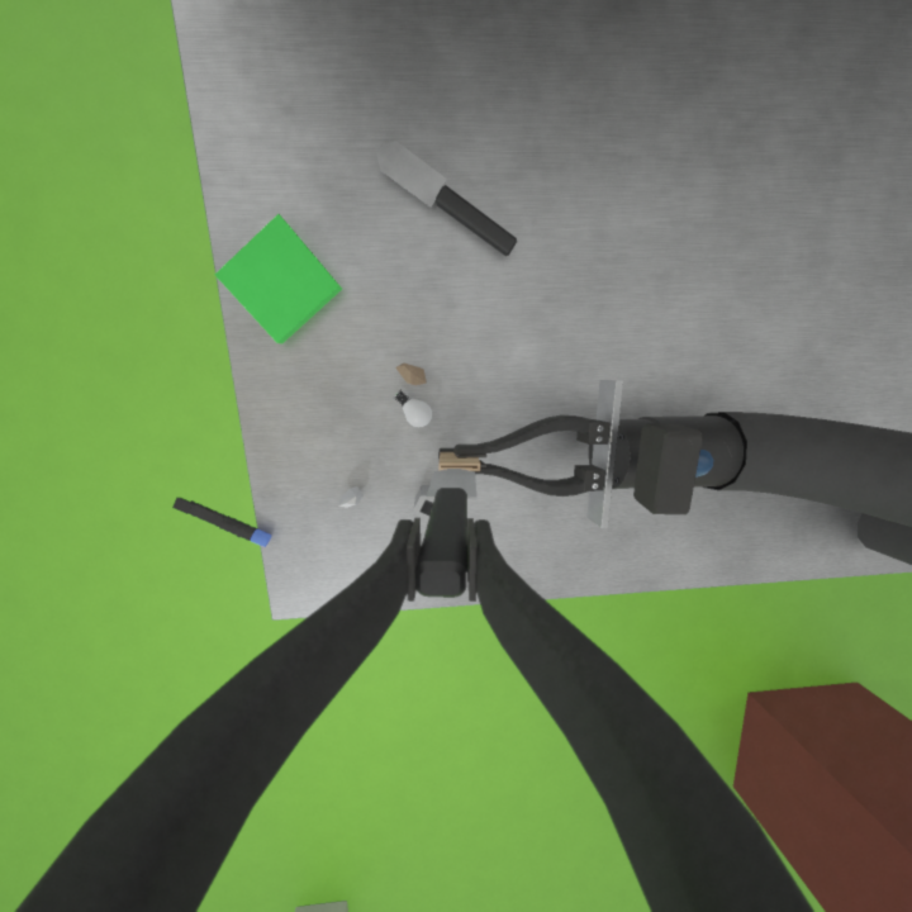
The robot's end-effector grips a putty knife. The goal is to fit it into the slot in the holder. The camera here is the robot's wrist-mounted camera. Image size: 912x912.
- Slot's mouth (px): (459, 466)
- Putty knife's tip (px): (455, 469)
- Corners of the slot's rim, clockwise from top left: (441, 465), (477, 465), (477, 468), (441, 468)
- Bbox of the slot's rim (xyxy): [441, 465, 477, 468]
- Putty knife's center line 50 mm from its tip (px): (451, 494)
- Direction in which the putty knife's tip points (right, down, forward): [0.03, -0.21, 0.98]
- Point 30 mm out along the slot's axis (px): (460, 478)
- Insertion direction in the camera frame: [-0.01, -0.22, 0.98]

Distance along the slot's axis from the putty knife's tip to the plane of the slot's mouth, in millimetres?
Hard to tell when looking along the axis: about 14 to 41 mm. A look from the side would settle it.
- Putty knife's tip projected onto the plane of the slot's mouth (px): (455, 461)

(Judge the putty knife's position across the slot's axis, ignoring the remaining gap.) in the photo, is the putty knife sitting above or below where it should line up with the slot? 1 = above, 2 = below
1

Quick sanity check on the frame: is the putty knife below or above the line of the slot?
Above

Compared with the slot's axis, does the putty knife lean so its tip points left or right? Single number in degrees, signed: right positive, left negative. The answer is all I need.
+2

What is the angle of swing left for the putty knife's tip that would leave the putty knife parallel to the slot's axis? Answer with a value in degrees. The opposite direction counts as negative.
+2
